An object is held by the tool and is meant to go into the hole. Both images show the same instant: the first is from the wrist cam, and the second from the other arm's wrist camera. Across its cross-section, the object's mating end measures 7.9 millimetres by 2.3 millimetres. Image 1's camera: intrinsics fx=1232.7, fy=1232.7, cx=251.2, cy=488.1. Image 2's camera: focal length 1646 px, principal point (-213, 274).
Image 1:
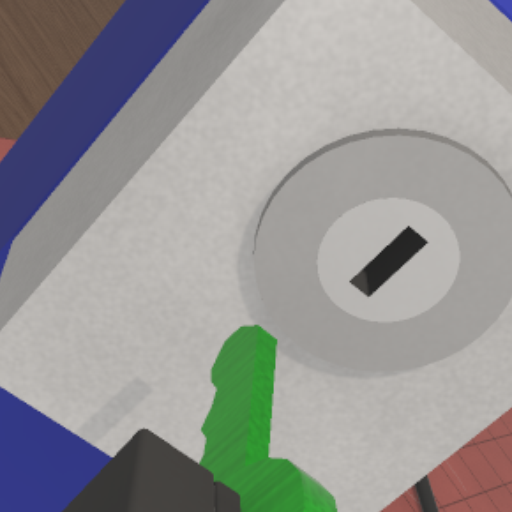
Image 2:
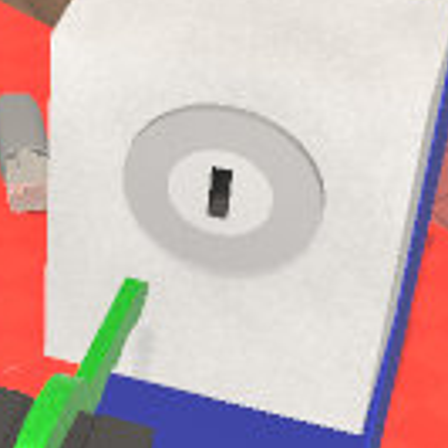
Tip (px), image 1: (241, 341)
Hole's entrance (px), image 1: (388, 262)
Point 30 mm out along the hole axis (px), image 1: (408, 456)
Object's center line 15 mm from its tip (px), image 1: (231, 435)
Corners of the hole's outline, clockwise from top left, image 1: (348, 281), (408, 225), (428, 241), (368, 297)
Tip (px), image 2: (139, 286)
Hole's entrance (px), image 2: (219, 193)
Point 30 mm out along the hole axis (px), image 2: (156, 343)
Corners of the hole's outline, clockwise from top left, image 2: (212, 166), (232, 170), (227, 219), (206, 215)
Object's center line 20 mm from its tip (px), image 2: (90, 384)
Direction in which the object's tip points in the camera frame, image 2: [0.46, -0.62, 0.64]
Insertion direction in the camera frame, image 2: [0.42, -0.63, 0.65]
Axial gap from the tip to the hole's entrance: 7.6 mm
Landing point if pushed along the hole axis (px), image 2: (155, 251)
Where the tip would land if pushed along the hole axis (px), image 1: (244, 298)

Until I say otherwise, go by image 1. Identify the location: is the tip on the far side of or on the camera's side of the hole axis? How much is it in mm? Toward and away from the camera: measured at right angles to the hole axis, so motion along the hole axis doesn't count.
3.7 mm to the far side

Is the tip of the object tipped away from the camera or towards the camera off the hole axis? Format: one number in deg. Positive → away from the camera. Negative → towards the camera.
1

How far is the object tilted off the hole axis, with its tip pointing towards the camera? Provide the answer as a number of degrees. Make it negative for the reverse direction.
-1

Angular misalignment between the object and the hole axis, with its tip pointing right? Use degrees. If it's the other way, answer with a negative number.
1
